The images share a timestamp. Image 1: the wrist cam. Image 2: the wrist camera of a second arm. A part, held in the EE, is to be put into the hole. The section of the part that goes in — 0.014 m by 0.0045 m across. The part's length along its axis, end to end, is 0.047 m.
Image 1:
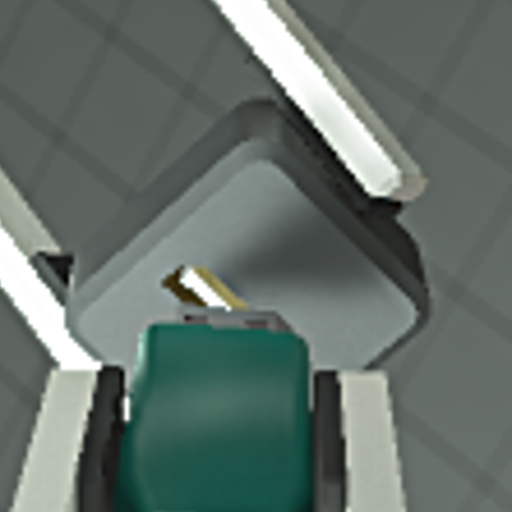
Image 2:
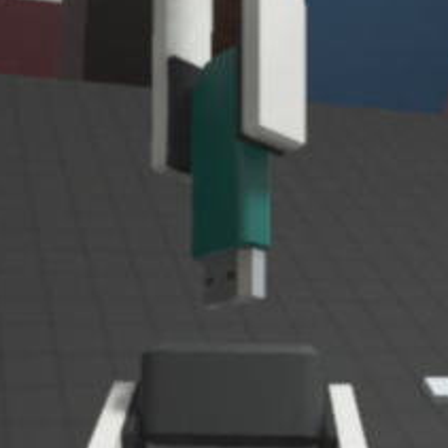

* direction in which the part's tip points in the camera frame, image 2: [0.00, 1.00, -0.08]
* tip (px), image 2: [229, 303]
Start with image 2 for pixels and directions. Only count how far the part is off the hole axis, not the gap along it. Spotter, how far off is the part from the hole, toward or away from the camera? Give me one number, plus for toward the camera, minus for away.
+2 mm
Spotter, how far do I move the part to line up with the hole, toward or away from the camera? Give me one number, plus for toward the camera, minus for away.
-2 mm
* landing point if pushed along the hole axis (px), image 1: [226, 290]
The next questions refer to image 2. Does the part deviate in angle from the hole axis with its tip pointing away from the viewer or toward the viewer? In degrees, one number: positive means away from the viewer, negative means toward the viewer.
3
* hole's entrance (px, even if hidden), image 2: [239, 355]
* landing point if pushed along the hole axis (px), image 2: [228, 353]
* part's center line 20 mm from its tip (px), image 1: [220, 406]
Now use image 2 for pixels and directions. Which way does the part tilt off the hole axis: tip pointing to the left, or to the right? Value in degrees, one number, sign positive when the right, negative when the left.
1
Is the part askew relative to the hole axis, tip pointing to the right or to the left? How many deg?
1° right
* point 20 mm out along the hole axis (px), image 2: [241, 251]
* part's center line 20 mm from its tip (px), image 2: [229, 197]
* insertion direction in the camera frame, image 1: [-0.01, -0.45, 0.89]
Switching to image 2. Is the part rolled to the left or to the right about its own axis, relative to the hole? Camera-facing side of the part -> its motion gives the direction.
right
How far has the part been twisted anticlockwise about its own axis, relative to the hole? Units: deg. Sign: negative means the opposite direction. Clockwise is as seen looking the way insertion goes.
42
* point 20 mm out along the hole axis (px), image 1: [222, 395]
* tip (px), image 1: [225, 326]
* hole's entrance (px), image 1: [223, 312]
